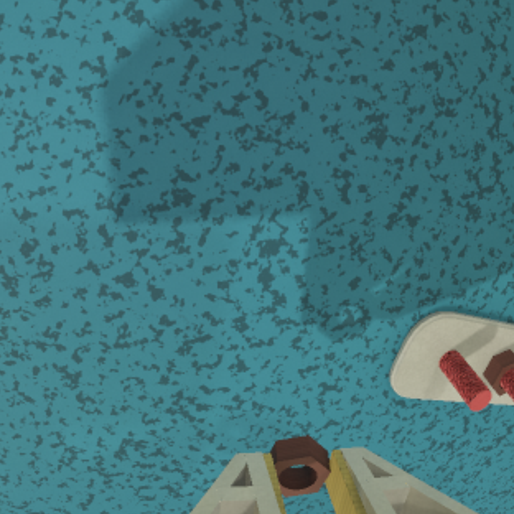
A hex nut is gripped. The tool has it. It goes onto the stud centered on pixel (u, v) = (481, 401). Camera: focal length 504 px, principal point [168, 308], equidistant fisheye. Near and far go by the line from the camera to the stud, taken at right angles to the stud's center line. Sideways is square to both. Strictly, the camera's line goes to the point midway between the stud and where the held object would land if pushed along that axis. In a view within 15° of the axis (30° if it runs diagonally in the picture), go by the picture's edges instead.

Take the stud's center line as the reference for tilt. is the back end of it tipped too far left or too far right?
left
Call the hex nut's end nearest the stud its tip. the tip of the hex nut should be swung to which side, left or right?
left
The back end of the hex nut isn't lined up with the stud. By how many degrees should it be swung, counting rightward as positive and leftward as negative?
+9°
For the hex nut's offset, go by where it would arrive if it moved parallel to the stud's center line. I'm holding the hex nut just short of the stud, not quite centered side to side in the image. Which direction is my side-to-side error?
Leftward.
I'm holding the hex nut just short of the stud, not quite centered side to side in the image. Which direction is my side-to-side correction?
Rightward.
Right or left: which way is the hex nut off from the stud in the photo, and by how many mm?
Left, 36 mm
